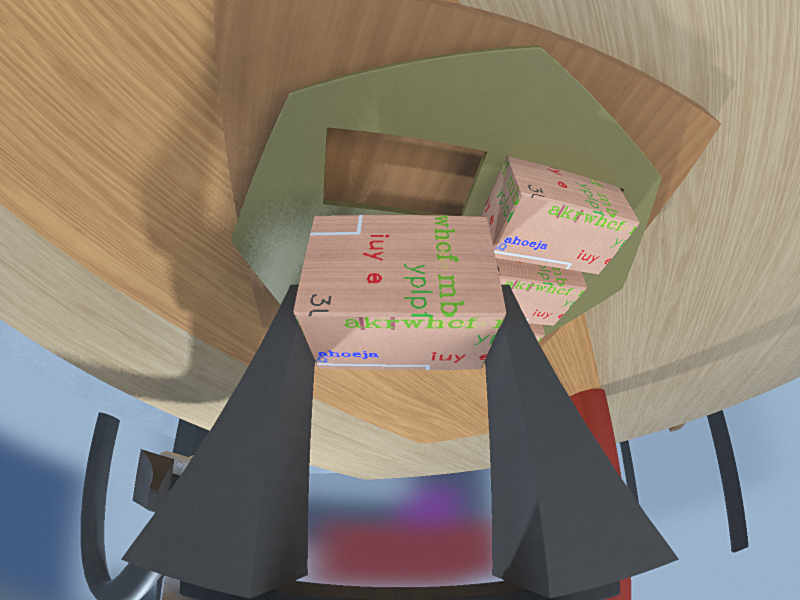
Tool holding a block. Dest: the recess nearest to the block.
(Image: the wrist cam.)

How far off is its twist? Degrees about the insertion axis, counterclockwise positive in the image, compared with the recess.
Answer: +9.8

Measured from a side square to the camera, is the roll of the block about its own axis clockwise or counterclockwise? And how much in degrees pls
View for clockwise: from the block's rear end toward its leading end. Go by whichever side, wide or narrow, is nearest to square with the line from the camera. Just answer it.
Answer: counterclockwise, 0.2°

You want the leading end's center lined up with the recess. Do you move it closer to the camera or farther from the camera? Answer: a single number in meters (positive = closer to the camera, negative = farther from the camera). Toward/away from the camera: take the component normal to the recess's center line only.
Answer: +0.0097
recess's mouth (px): (400, 177)
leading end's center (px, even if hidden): (400, 249)
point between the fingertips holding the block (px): (399, 294)
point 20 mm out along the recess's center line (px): (400, 218)
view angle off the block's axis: 46.7°
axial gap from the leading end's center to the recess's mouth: 0.0229 m
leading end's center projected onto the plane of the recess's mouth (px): (400, 200)
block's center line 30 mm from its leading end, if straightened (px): (400, 338)
